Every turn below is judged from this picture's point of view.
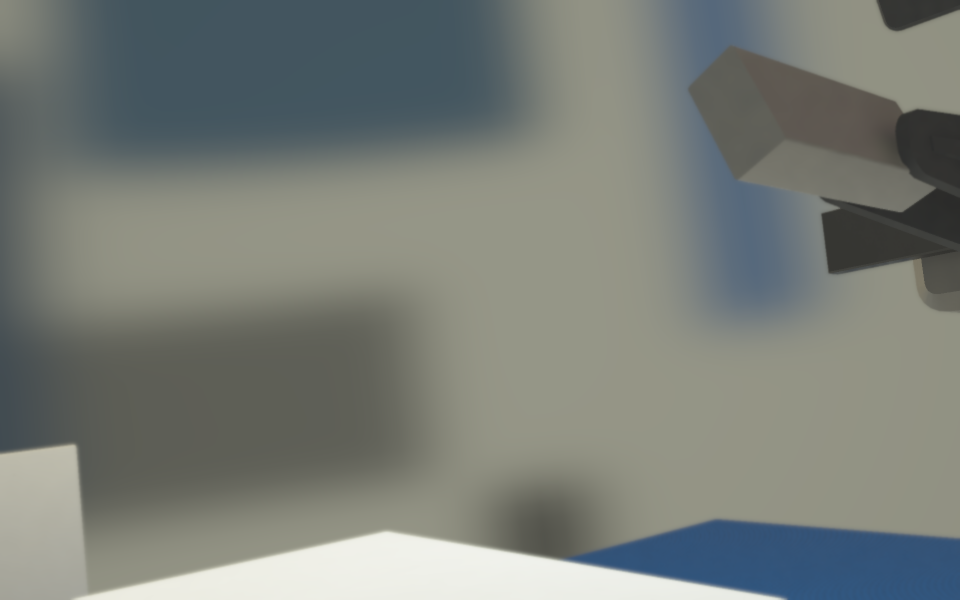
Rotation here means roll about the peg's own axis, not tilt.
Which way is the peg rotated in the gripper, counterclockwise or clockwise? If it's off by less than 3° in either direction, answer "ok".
Counterclockwise
